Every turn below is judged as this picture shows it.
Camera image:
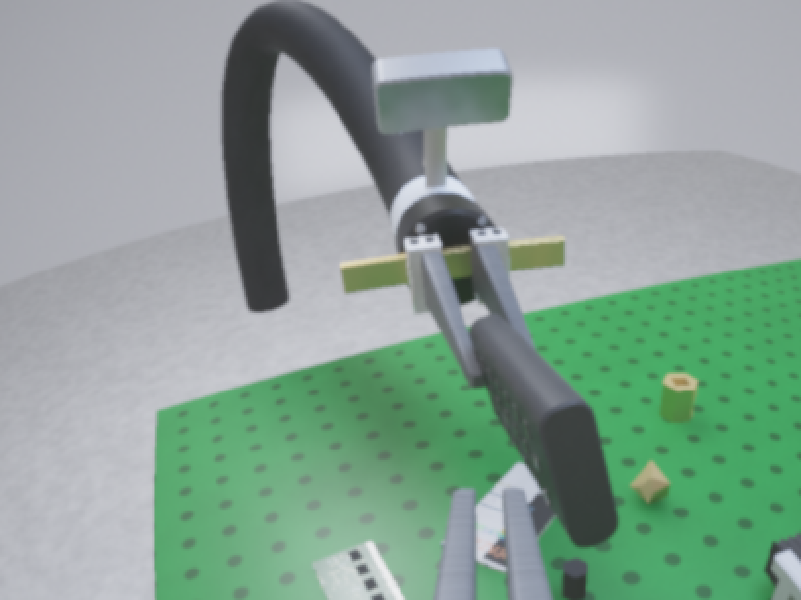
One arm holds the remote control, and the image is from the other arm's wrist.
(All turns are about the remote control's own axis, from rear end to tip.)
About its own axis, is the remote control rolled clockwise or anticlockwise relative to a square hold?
Anticlockwise

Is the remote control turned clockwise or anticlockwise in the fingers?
Anticlockwise
